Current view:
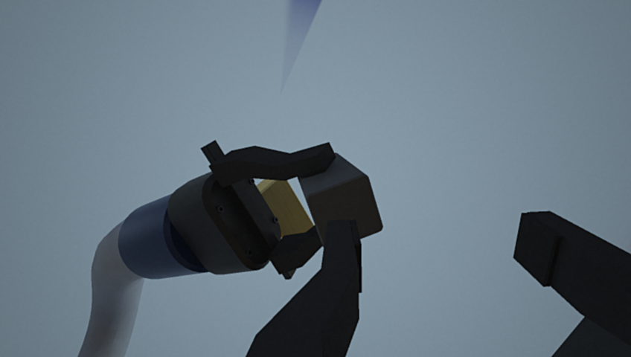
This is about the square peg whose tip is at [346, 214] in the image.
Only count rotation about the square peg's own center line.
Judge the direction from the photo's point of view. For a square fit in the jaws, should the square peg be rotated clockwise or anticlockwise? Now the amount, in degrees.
anticlockwise, 8.4 deg
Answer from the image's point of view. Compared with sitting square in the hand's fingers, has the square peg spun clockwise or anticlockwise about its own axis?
clockwise
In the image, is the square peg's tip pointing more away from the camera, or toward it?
toward
